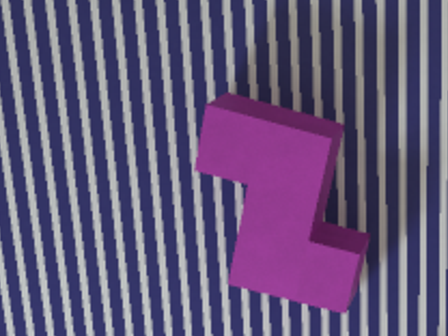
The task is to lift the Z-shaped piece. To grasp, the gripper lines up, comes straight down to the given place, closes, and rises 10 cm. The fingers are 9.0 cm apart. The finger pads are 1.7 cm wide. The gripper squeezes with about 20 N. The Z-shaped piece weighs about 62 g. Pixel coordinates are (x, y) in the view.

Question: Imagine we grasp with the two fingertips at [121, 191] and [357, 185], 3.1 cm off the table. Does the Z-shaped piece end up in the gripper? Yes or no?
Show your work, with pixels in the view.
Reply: Way in: clear.
Between the pads: nothing. They close 0.9 cm short of it.
Answer: No
